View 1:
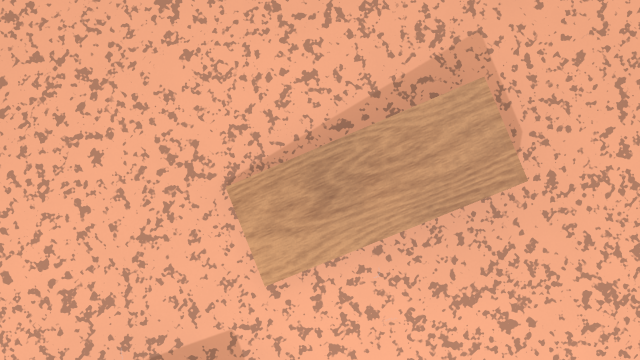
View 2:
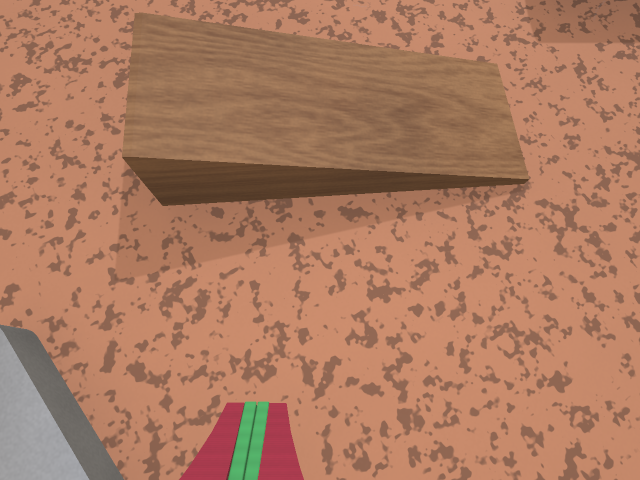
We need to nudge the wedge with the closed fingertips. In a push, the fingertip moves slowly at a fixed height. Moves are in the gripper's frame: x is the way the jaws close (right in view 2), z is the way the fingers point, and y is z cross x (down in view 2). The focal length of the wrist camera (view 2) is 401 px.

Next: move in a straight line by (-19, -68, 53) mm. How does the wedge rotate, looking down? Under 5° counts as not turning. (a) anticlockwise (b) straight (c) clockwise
c

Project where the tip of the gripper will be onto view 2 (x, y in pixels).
(207, 75)

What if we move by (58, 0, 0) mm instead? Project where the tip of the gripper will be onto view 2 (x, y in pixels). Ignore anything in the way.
(533, 417)

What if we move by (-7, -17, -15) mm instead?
(195, 402)

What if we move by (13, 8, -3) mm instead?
(319, 456)
